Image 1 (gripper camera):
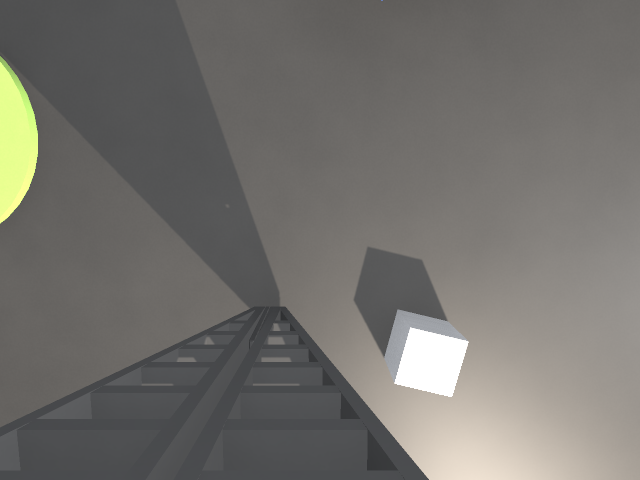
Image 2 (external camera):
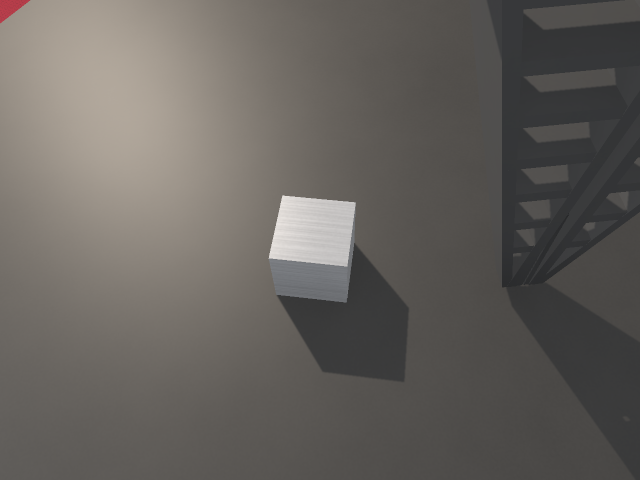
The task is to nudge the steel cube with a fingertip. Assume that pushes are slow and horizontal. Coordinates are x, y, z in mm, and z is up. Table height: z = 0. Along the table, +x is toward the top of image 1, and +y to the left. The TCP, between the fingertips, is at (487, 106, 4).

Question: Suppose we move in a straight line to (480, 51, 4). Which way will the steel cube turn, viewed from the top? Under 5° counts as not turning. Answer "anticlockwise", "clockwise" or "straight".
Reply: clockwise

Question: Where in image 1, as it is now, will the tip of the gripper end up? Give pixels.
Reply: (401, 330)

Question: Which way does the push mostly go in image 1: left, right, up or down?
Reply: right

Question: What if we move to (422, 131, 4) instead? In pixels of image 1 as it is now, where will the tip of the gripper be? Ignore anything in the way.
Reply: (216, 457)

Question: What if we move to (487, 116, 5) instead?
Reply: (246, 315)

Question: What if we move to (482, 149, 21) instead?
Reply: (150, 339)
